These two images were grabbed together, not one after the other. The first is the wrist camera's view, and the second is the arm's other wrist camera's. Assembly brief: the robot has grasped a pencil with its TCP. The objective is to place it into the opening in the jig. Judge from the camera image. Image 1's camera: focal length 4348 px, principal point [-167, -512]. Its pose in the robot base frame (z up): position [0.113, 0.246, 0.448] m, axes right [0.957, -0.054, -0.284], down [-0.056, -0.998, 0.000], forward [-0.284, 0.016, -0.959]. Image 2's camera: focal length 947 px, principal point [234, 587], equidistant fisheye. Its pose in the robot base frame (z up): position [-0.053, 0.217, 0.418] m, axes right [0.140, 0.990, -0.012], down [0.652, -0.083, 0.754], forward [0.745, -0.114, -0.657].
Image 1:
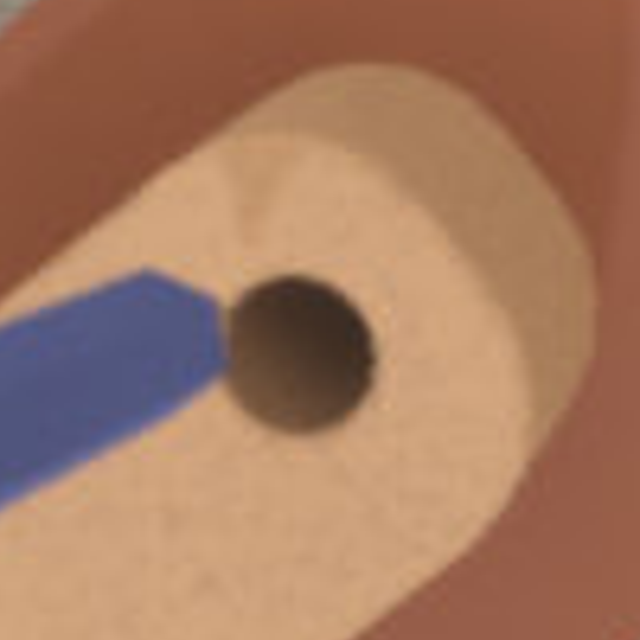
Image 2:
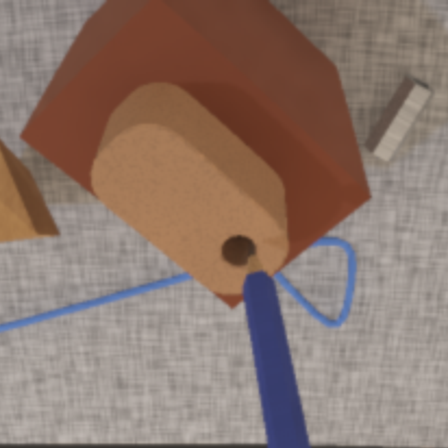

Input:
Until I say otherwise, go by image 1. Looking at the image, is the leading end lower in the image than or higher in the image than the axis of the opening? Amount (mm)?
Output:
3.4 mm higher
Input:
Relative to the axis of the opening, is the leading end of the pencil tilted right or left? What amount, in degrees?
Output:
0°
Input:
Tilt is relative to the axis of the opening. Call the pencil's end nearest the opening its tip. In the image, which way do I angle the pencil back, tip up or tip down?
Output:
Tip up
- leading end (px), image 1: [222, 313]
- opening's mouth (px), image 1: [295, 357]
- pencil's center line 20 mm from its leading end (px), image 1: [146, 348]
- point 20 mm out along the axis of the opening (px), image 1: [226, 429]
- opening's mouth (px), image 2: [239, 251]
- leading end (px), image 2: [251, 251]
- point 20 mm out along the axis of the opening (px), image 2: [238, 291]
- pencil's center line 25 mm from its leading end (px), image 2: [261, 302]
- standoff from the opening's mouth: 5.8 mm
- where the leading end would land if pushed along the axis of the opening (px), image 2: [251, 240]
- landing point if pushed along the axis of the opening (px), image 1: [242, 294]
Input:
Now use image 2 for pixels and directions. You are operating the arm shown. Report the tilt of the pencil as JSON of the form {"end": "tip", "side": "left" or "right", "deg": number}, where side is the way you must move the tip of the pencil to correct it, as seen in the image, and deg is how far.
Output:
{"end": "tip", "side": "right", "deg": 5}
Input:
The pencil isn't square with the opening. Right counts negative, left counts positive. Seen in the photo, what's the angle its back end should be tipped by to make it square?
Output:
5°
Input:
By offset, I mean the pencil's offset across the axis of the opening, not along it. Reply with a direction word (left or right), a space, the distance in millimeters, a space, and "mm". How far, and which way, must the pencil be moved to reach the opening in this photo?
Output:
left 3.2 mm
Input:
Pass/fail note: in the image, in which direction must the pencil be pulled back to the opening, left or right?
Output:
Left
